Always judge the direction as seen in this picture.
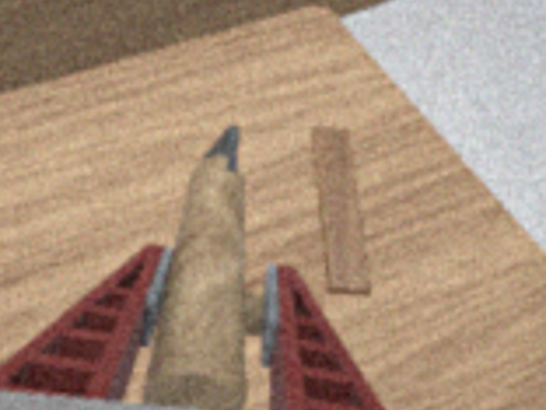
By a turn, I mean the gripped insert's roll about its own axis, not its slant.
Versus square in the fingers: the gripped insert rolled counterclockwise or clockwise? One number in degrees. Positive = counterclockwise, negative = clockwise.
-27
